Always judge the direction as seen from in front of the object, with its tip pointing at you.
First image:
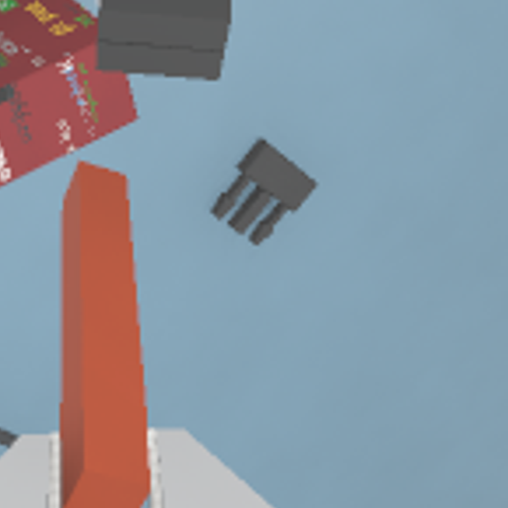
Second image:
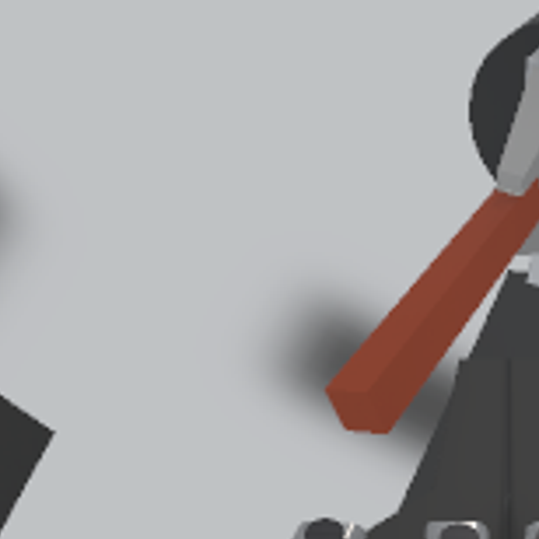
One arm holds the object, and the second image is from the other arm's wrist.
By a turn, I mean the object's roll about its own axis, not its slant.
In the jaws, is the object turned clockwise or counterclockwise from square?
counterclockwise
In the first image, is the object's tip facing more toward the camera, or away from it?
away
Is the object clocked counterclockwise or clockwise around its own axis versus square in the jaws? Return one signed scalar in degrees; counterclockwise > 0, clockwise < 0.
22
